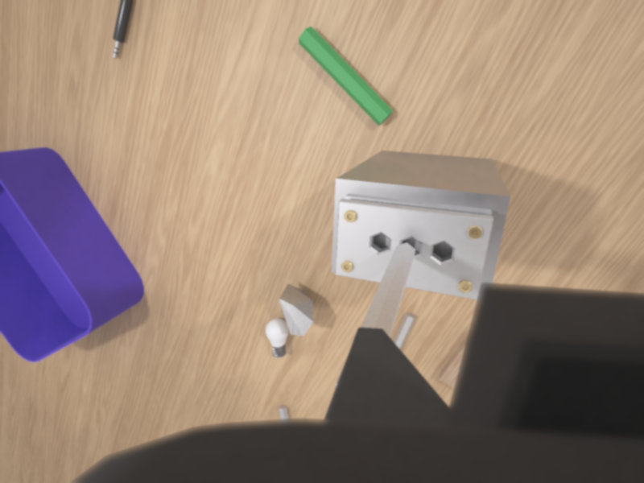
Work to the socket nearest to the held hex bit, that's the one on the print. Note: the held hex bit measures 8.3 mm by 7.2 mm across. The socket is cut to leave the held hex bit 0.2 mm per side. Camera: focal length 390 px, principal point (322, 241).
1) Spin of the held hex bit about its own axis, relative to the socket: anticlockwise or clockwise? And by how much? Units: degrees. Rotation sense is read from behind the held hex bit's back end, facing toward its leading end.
2.8° clockwise
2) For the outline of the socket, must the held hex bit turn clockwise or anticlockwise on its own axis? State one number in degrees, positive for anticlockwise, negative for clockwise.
2.8
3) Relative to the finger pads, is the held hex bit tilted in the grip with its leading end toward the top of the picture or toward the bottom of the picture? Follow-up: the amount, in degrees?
0.0°
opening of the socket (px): (410, 248)
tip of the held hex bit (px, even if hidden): (405, 252)
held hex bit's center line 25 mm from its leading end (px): (395, 279)
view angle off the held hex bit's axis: 22.7°
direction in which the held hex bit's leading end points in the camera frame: [0.32, -0.34, 0.88]
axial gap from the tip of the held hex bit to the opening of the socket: 7.8 mm
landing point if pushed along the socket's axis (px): (407, 245)
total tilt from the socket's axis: 1.0°
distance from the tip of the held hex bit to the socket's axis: 1.5 mm
